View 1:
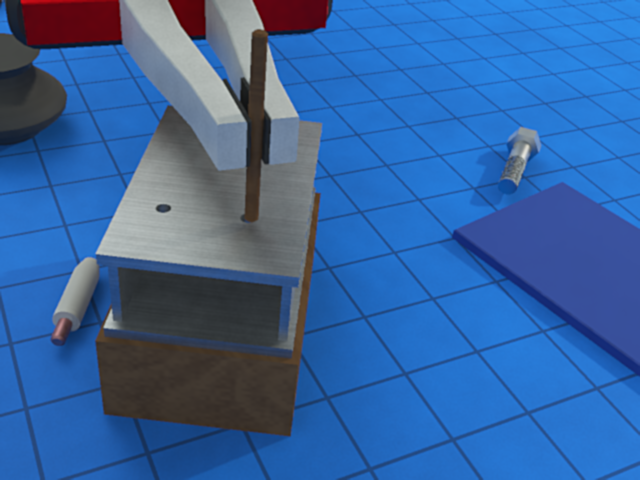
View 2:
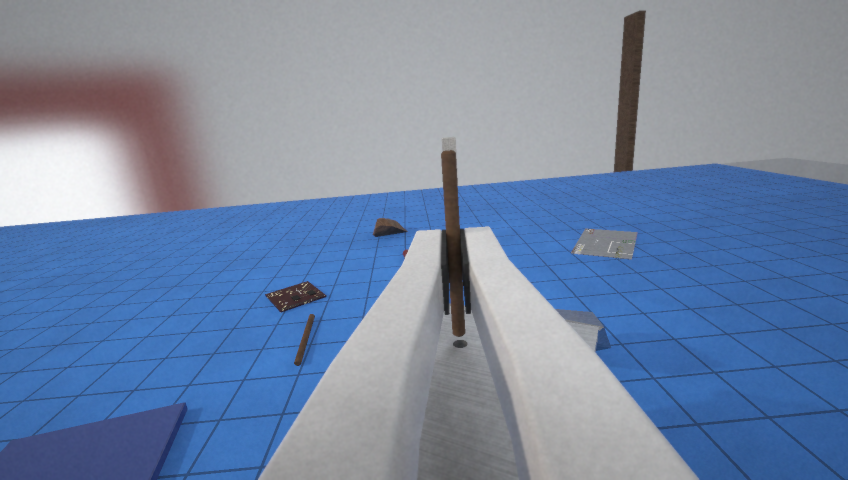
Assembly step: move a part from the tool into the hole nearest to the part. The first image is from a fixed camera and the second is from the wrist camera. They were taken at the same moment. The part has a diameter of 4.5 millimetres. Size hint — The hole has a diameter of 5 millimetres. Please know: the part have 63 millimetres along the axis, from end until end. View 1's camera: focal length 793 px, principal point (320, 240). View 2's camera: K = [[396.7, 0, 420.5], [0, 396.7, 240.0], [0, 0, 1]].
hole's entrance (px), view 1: (247, 218)
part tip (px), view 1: (251, 219)
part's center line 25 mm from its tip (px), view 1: (254, 151)
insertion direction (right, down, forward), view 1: [-0.09, 0.79, 0.61]
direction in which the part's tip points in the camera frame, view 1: [-0.09, 0.79, 0.61]
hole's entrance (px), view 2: (460, 343)
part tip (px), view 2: (459, 334)
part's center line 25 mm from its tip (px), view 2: (455, 267)
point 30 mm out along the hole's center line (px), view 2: (455, 261)
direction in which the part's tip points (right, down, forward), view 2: [0.08, 0.95, 0.31]
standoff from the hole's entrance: 0.0017 m
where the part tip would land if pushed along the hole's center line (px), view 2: (459, 338)
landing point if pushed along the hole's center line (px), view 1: (251, 223)
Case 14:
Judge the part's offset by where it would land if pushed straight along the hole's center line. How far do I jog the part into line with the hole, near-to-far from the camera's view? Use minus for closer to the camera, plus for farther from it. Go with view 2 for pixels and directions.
-3.2 mm
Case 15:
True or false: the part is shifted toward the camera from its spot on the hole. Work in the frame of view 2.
False
